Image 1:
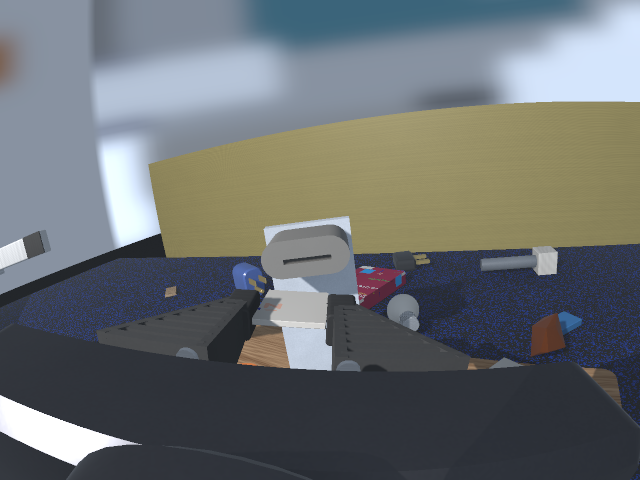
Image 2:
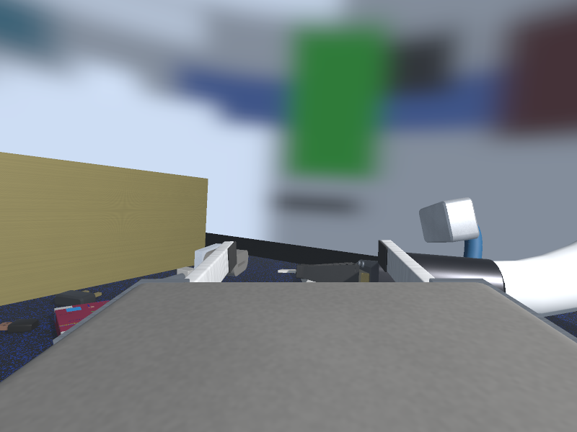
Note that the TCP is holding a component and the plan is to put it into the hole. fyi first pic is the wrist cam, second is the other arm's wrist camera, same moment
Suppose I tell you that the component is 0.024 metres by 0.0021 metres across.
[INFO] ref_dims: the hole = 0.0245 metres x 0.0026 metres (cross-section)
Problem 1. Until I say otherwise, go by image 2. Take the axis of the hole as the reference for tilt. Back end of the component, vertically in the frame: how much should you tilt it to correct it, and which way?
3.6°, down
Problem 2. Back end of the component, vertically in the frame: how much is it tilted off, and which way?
3.6°, up
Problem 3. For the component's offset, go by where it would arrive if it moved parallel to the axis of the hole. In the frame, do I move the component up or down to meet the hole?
up
